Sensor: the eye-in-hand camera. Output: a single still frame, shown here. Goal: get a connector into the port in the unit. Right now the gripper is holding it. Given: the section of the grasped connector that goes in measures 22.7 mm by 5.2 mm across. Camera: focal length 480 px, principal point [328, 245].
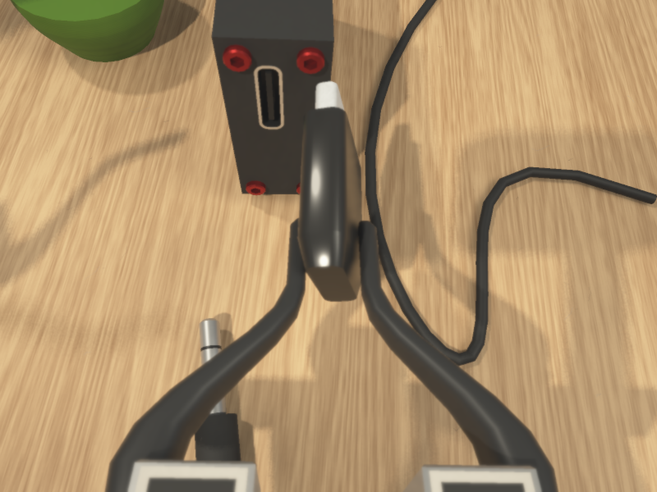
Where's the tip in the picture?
[334, 113]
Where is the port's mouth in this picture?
[269, 100]
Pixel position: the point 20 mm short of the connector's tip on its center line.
[334, 179]
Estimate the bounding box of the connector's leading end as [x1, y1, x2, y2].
[316, 81, 350, 141]
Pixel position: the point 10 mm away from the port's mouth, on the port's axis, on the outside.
[268, 129]
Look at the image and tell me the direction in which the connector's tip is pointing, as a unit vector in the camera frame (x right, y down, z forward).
[0.01, -0.90, 0.43]
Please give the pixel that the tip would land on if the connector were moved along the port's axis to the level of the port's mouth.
[333, 81]
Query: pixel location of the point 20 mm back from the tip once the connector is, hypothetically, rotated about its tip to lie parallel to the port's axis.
[337, 179]
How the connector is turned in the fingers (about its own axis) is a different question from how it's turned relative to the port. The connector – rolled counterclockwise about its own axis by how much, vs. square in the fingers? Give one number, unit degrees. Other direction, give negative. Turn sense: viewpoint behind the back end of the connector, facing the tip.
+15.4
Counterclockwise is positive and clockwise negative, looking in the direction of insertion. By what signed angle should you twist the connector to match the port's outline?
-15.4°
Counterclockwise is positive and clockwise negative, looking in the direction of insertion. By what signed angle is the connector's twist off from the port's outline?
+15.4°
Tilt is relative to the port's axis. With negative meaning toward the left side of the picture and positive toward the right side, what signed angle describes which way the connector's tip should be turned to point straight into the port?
-2.1°
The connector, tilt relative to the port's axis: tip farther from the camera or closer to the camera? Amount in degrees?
0.0°
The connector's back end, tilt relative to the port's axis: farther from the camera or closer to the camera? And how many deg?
0.0°
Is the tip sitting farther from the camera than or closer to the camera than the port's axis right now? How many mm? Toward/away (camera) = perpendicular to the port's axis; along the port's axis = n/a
7.4 mm closer
